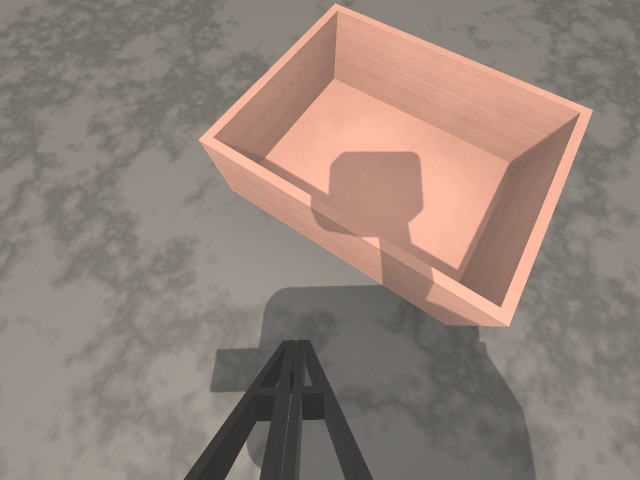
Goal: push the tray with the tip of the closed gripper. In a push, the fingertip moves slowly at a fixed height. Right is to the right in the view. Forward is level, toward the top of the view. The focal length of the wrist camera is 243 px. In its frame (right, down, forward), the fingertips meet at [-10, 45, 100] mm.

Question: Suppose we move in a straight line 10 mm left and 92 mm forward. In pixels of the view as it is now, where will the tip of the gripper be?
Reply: [283, 160]

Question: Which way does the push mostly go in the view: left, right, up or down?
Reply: up

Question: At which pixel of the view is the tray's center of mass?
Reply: [384, 163]

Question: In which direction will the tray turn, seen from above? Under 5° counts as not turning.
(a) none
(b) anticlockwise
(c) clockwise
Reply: c

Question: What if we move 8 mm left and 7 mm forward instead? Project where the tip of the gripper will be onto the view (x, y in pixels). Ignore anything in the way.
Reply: [277, 331]
